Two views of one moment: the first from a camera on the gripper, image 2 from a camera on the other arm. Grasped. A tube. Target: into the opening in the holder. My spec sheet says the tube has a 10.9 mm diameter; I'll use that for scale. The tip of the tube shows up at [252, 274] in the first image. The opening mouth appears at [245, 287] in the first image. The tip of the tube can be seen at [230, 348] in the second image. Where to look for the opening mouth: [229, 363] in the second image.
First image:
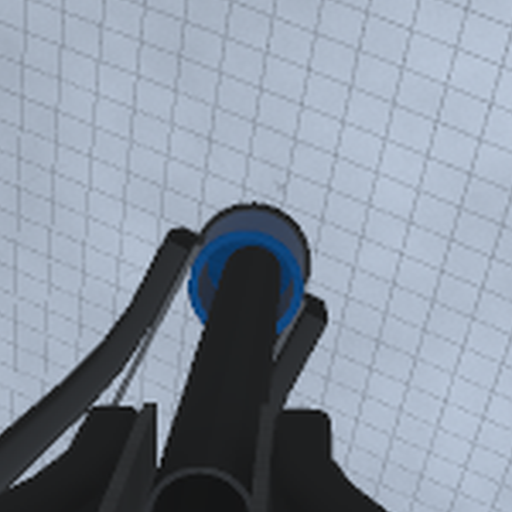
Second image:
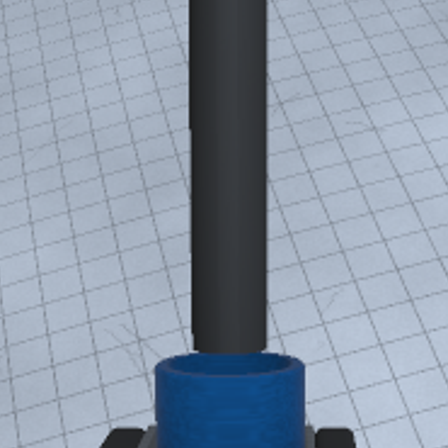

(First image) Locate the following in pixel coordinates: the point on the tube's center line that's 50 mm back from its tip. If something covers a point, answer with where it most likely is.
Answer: [241, 323]

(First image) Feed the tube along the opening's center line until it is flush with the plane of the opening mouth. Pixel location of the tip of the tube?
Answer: [252, 273]

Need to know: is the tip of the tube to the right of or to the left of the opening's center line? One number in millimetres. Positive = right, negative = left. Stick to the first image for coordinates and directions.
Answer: 1.3

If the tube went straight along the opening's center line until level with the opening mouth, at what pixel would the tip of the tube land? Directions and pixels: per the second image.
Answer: [230, 359]

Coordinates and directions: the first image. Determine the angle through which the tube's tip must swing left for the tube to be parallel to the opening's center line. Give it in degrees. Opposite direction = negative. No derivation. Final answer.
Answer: 0.0

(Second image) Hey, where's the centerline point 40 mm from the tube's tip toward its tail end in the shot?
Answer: [228, 66]

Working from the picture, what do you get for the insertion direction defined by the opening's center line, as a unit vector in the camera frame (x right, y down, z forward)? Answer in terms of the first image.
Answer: [-0.03, -0.27, 0.96]

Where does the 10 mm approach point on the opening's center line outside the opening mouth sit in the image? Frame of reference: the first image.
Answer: [243, 296]

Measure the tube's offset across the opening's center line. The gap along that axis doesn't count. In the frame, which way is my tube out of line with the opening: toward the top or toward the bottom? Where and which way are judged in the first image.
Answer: top

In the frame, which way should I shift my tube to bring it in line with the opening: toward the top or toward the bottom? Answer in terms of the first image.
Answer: bottom

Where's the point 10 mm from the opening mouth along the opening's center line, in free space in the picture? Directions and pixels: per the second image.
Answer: [229, 292]
